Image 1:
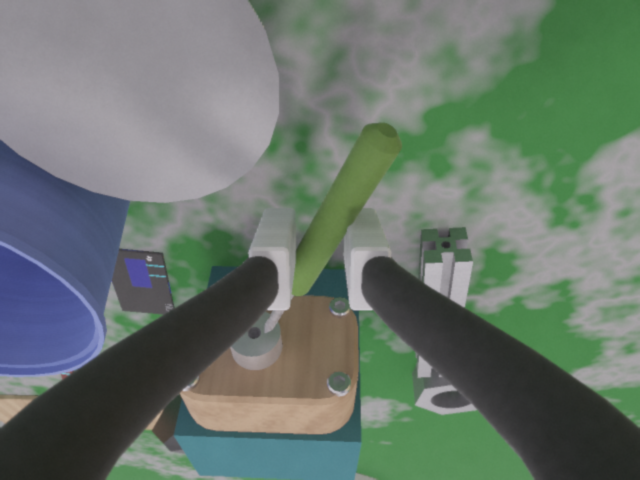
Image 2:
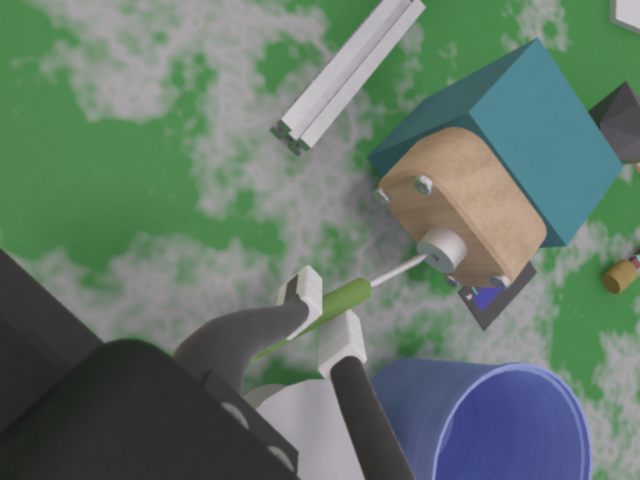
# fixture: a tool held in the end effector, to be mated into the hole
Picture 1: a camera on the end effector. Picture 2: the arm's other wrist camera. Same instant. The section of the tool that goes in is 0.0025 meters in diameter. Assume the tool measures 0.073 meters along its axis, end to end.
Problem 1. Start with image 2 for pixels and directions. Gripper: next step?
Tilt the tool's back end 18.1° to the right and 10.4° further from the camera, pivoting on its tip. Move the tool 3 mm to the right and 2 mm further from the camera. Then push it straight in.
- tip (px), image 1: (265, 332)
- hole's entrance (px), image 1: (254, 332)
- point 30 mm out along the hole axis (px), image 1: (241, 266)
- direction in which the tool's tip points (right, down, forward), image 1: [-0.35, 0.59, 0.73]
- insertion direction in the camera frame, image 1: [0.00, 0.65, 0.76]
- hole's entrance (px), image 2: (434, 257)
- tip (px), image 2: (426, 254)
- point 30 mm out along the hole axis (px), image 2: (379, 324)
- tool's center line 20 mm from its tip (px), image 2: (379, 280)
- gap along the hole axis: 2 mm
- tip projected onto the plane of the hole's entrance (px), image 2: (430, 250)
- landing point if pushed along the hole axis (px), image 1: (266, 336)
